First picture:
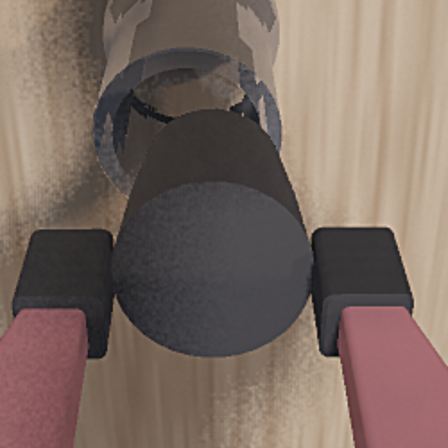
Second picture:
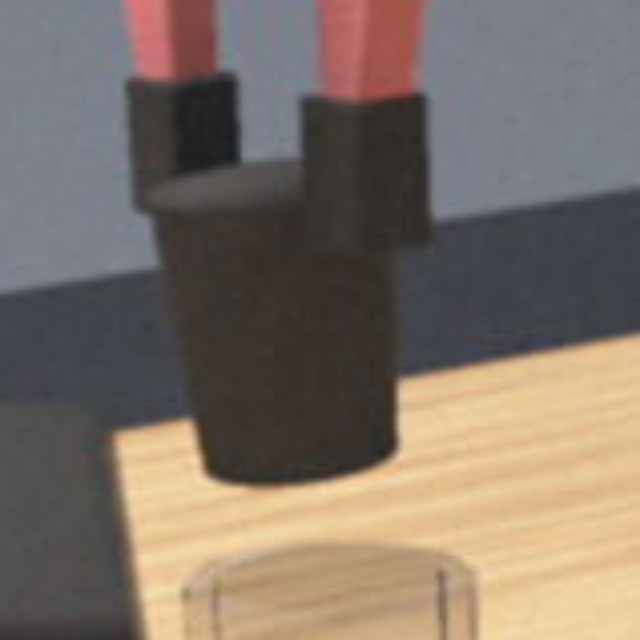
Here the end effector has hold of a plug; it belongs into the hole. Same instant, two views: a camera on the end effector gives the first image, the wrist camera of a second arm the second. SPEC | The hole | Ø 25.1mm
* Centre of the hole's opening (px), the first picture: x=186, y=137
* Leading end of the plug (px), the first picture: x=212, y=173
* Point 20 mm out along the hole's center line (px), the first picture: x=184, y=197
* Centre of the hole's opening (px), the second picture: x=327, y=578
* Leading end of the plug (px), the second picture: x=300, y=458
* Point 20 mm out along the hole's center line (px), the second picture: x=319, y=400
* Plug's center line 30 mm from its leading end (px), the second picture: x=267, y=191
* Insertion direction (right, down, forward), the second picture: [0.09, 0.96, 0.25]
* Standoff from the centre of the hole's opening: 13 mm
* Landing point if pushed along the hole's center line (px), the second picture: x=305, y=570
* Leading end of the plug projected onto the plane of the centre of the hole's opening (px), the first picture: x=212, y=136
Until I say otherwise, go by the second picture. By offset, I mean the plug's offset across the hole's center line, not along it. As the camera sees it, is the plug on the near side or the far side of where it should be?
the far side
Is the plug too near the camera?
No
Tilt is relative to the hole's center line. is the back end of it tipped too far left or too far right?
left
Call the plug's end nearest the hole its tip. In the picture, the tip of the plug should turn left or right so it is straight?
left
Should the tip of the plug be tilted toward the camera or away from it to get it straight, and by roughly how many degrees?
Toward the camera, 3°
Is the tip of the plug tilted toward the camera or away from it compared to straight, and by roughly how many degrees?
Away from the camera, 3°
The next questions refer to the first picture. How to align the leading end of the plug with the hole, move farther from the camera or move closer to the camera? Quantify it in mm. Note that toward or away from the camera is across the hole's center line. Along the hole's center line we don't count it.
0 mm
